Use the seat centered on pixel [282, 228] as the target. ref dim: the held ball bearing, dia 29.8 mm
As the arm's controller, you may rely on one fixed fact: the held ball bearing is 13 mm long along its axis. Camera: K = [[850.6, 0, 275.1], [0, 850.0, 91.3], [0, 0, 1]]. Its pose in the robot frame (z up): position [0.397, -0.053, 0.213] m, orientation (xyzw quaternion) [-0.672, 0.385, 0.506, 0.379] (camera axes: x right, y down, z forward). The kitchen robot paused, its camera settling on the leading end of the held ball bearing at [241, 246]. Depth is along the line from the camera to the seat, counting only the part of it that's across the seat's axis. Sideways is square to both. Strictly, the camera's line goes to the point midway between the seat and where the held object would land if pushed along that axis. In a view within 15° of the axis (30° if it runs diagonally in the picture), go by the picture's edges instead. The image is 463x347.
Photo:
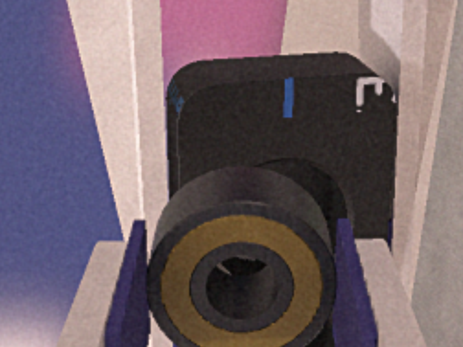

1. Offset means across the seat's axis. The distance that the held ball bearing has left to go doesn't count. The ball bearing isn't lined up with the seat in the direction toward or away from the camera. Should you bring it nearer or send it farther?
Farther
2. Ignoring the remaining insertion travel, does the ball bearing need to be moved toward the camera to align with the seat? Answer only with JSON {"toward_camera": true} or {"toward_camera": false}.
{"toward_camera": false}
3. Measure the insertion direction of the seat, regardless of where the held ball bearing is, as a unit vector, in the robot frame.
[-0.12, 0.99, 0.10]
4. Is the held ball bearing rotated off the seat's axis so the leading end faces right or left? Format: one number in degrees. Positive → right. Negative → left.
11.4
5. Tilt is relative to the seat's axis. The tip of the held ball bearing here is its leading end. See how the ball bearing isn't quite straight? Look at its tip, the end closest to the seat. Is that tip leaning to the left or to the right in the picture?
Right
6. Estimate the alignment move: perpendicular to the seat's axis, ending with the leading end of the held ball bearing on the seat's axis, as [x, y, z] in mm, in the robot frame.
[-11.6, 0.4, -17.6]
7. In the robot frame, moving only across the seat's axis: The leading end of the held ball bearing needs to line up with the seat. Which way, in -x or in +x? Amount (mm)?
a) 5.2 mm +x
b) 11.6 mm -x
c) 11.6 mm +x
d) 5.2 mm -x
b
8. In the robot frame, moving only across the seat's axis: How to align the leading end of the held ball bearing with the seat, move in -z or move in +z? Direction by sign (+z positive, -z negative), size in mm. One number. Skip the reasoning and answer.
-17.6
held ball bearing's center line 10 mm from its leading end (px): [241, 278]
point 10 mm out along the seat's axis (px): [294, 251]
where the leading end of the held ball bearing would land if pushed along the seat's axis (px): [209, 173]
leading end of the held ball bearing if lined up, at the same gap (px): [326, 307]
